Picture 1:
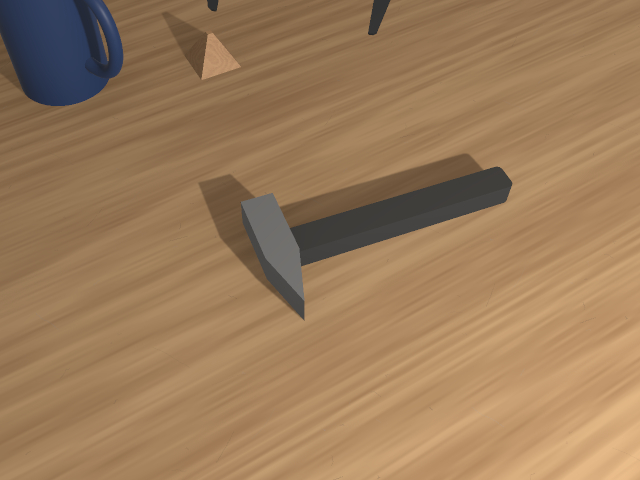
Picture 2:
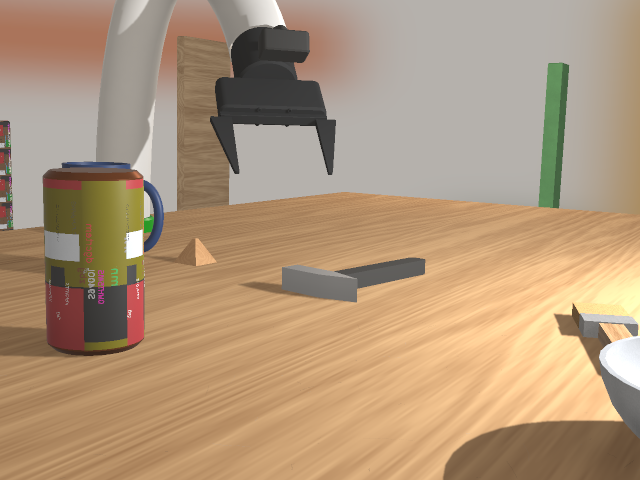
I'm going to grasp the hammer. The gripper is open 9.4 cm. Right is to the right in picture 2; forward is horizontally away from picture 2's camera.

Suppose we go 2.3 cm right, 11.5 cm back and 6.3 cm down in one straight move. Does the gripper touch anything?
No.
